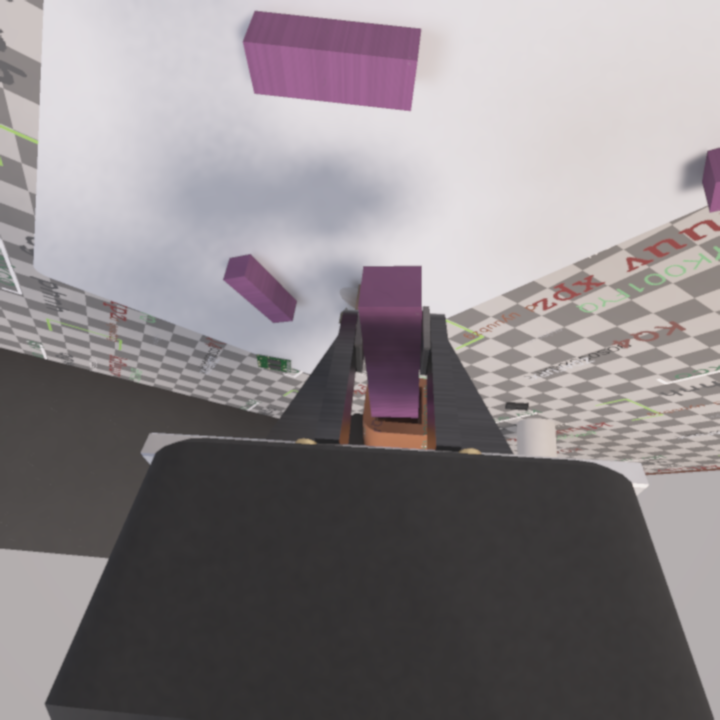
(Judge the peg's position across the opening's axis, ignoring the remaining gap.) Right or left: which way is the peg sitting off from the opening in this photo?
left
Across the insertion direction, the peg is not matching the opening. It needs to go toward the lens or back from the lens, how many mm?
Back from the lens, 5 mm.
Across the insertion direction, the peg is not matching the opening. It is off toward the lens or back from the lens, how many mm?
Toward the lens, 5 mm.
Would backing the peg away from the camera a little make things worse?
No
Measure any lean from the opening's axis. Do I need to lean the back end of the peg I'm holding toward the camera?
No.
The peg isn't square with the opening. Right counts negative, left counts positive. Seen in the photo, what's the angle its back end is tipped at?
3°
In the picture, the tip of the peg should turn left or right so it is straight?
left
